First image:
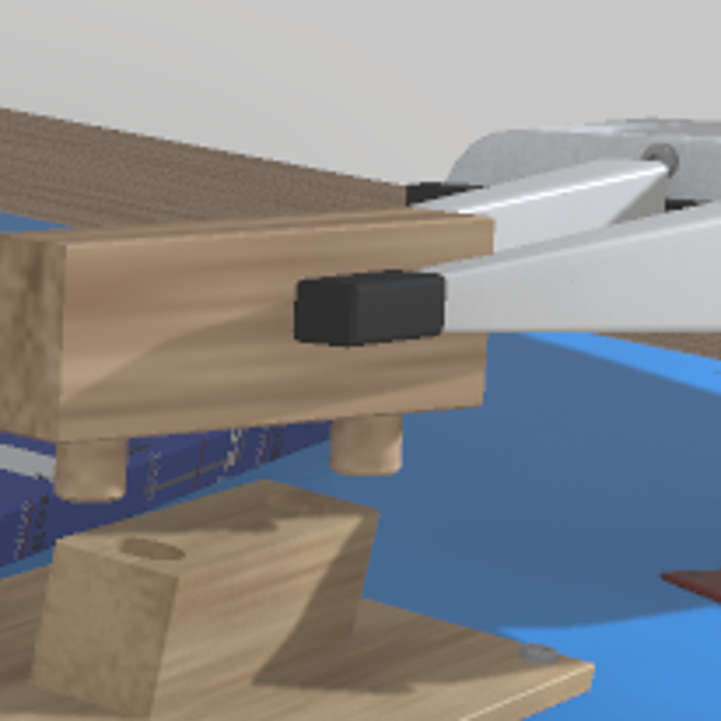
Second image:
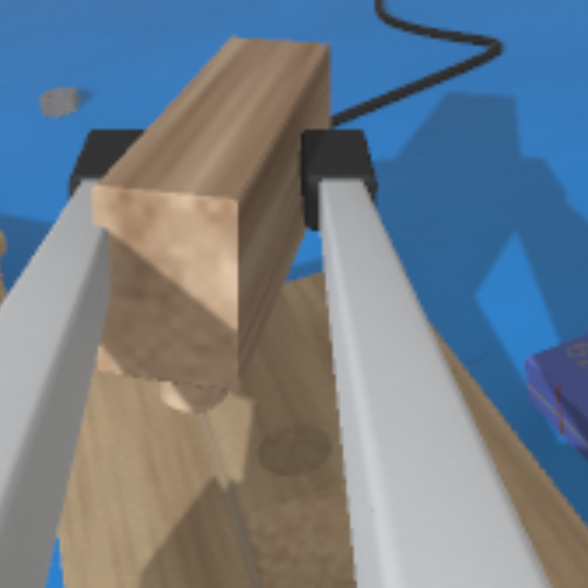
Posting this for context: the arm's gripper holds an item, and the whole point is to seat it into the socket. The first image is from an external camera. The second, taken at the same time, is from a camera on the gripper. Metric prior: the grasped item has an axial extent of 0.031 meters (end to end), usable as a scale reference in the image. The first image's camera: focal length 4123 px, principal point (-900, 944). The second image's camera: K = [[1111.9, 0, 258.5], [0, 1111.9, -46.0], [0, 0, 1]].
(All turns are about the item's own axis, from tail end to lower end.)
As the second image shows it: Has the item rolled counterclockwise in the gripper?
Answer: No
